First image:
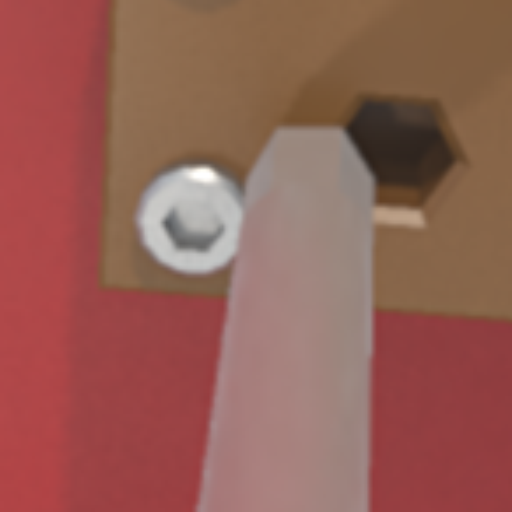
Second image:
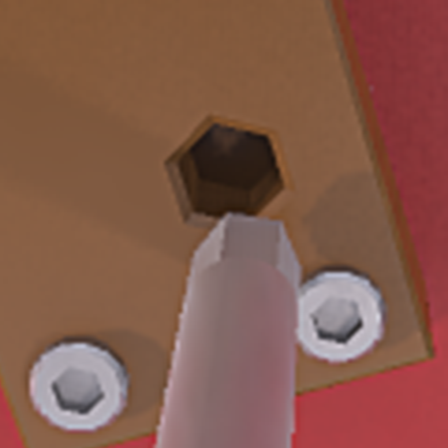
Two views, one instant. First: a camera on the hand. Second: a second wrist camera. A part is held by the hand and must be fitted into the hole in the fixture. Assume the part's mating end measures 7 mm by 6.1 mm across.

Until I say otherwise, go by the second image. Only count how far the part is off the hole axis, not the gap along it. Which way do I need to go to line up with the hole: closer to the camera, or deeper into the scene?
Closer to the camera.

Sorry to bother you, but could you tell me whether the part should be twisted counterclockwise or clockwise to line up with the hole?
Clockwise

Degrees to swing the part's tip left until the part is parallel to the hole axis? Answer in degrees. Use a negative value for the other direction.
1

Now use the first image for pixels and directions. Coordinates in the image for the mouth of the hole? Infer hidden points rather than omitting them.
(392, 160)

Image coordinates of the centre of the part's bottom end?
(310, 176)

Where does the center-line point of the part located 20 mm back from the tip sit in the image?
(298, 324)

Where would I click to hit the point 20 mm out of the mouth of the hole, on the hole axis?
(390, 303)

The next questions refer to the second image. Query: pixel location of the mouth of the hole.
(230, 177)

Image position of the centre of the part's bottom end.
(247, 258)

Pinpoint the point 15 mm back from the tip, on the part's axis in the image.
(237, 340)

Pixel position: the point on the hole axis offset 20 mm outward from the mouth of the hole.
(216, 277)

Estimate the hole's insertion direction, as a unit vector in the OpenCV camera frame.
[-0.04, -0.36, 0.93]

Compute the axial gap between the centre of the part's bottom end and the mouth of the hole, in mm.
4

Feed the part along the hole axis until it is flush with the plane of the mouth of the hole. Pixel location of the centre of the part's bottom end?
(249, 240)

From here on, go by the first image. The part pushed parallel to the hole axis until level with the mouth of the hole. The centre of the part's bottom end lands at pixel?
(312, 152)

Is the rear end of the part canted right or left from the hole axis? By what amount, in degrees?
0°
